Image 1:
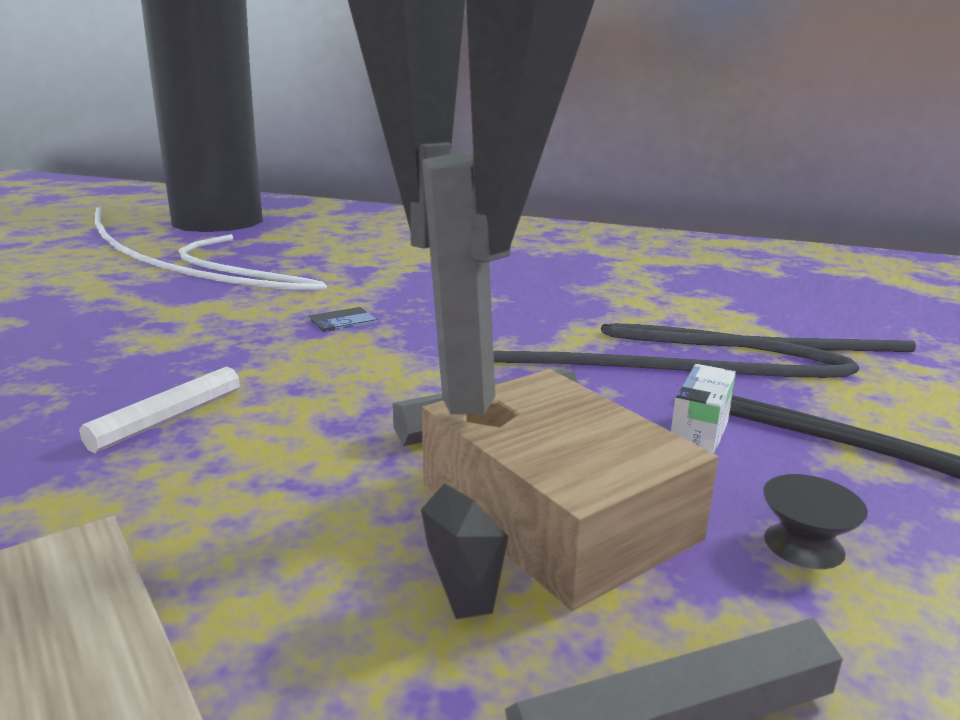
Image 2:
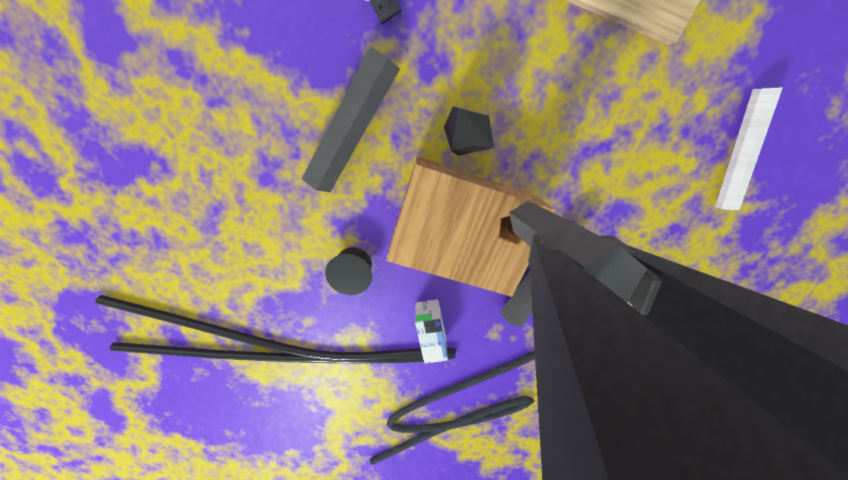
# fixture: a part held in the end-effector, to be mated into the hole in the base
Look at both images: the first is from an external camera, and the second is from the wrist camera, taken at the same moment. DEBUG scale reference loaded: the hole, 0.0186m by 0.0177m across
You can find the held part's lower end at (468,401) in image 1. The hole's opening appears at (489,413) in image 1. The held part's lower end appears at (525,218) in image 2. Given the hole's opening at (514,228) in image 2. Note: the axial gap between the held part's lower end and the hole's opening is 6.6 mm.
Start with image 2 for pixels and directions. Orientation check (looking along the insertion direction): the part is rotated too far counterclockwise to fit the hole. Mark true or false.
True
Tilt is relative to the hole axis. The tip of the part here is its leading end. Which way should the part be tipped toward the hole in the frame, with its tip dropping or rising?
rising
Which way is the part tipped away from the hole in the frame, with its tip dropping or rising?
dropping
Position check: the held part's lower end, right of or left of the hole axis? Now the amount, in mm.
right, 2.9 mm
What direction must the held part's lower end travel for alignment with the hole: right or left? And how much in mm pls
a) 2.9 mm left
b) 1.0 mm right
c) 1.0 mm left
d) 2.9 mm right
a
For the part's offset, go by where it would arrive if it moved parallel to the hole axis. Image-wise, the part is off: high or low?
High
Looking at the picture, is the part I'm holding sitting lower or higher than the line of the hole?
higher
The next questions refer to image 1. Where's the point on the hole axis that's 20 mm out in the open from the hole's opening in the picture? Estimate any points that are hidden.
(490,359)
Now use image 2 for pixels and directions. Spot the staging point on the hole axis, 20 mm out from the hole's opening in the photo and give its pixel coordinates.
(525,242)
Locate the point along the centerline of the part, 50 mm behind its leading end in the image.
(567,246)
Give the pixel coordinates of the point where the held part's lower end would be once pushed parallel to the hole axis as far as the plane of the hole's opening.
(521,214)
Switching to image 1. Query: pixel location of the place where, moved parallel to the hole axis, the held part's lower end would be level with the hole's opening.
(468,419)
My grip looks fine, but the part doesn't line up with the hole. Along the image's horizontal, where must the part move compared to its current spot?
To the right of it.
